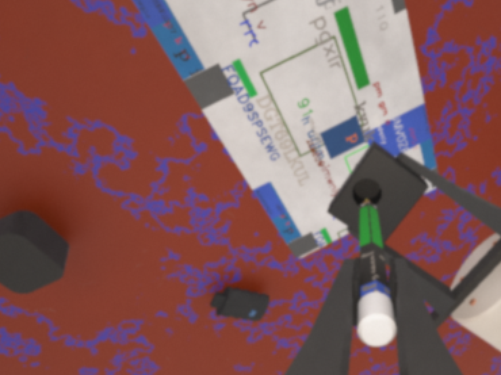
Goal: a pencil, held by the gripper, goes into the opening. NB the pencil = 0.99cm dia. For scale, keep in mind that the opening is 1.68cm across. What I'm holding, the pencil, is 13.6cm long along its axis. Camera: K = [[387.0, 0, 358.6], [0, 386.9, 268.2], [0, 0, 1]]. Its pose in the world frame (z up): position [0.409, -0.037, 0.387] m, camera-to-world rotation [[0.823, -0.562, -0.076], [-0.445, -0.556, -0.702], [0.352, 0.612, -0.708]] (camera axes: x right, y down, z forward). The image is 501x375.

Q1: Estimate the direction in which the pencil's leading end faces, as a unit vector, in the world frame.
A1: [0.16, -0.41, -0.90]
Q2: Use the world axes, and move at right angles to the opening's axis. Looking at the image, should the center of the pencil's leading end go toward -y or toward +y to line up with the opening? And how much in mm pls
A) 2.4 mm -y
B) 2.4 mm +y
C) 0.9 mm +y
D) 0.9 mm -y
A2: B
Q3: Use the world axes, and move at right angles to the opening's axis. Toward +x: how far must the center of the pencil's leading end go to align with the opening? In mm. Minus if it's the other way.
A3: +1.6
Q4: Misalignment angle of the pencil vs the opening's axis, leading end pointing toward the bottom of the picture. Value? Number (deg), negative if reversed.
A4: 0
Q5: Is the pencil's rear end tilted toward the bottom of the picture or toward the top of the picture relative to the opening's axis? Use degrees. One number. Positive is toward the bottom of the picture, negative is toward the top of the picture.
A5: 0
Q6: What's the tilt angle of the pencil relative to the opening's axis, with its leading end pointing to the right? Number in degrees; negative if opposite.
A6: -1
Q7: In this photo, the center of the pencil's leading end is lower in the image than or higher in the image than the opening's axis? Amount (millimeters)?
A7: 3.0 mm lower
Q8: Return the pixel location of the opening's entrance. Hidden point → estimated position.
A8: [366, 193]
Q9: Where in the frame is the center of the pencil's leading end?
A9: [366, 200]
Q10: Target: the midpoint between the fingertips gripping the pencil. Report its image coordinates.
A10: [374, 278]
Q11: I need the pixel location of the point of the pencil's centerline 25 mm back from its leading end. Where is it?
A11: [367, 212]
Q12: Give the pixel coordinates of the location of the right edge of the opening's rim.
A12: [381, 193]
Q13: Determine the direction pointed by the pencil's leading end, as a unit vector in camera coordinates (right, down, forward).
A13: [0.00, -0.41, 0.91]
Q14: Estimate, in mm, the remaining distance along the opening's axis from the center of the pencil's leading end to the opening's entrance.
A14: Hard to tell from nearly end-on: about 0 to 17 mm. A look from the side would settle it.
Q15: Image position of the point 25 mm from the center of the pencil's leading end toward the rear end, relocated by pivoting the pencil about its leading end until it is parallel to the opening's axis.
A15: [366, 212]
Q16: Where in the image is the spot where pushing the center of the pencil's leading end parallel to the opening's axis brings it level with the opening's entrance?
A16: [366, 198]
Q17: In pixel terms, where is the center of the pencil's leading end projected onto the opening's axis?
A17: [366, 194]
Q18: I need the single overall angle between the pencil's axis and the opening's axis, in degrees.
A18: 1
